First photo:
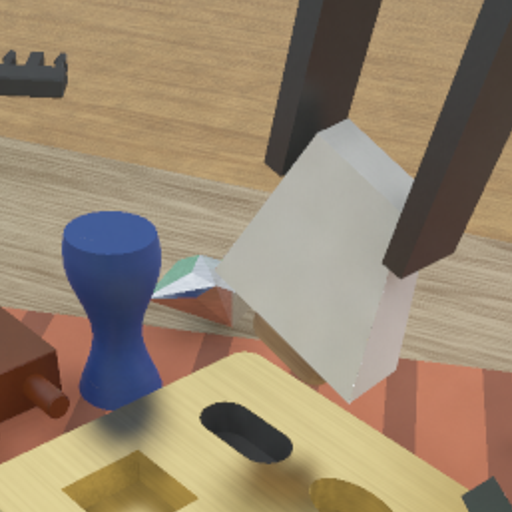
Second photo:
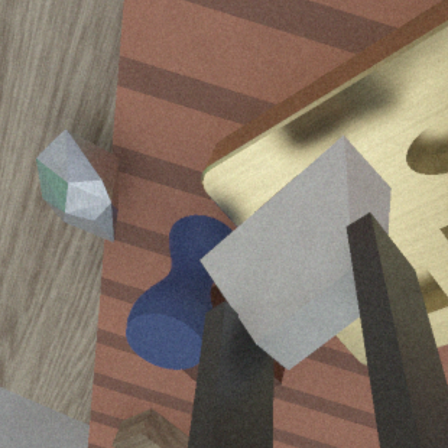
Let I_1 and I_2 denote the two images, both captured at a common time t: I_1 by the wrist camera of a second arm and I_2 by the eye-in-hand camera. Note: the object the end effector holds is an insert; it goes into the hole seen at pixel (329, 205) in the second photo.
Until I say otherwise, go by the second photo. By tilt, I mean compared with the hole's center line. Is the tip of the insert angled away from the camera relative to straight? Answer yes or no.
yes
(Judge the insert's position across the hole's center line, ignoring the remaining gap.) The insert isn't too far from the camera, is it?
No, it isn't.
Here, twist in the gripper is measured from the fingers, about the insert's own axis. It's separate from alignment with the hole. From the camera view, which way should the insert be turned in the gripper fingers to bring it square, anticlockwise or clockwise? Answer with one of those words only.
clockwise
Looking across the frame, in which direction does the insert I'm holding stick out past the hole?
To the left.
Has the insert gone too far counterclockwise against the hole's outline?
Yes
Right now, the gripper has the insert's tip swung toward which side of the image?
Left
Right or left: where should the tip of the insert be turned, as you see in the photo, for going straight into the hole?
right
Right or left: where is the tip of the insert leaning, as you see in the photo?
left
